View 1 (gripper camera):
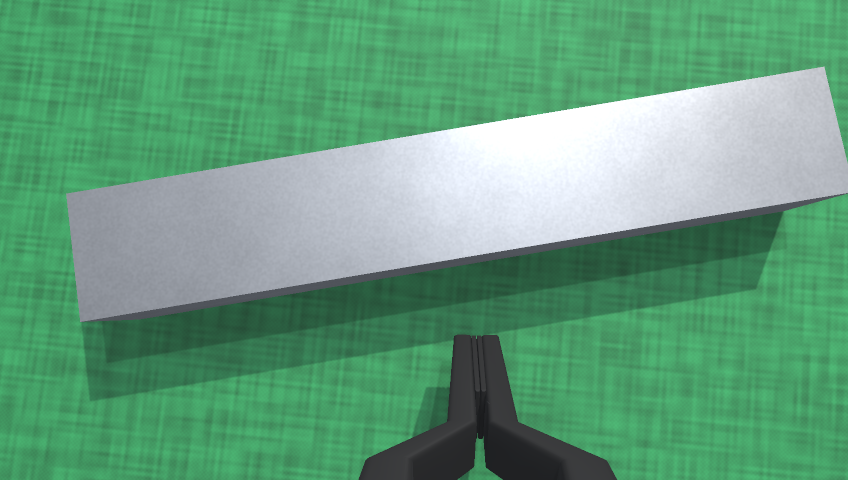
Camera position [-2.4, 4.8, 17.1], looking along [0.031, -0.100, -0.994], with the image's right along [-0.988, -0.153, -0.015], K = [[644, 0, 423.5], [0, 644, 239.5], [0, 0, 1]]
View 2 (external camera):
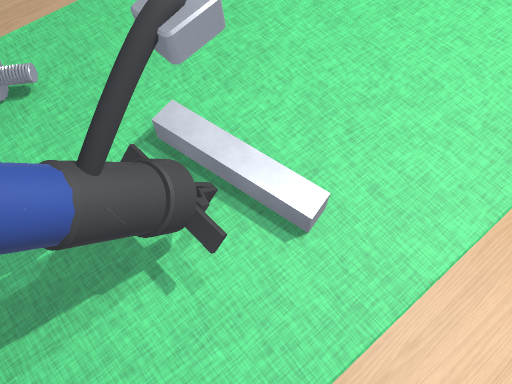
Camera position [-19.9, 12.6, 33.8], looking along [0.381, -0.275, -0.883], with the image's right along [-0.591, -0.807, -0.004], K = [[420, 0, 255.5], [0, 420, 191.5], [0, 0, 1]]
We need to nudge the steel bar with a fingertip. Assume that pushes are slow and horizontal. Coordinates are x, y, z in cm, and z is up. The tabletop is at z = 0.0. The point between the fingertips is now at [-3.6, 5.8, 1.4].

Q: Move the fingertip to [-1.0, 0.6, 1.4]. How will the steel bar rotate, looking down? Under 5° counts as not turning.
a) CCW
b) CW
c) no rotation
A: b

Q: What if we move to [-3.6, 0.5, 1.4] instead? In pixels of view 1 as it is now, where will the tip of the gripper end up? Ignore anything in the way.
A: [506, 145]

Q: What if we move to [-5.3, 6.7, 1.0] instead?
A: [537, 406]
